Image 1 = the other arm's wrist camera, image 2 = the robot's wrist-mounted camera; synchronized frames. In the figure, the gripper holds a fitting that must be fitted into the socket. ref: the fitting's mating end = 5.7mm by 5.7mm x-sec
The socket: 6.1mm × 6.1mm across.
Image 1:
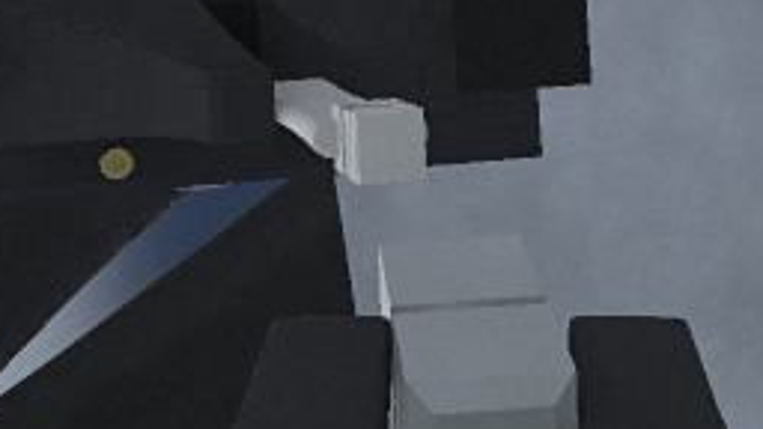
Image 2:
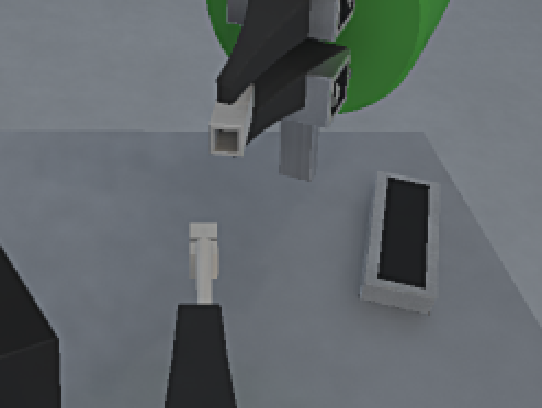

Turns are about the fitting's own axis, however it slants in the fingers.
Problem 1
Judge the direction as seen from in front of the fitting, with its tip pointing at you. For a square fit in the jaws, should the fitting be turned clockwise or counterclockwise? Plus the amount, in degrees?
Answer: 0°
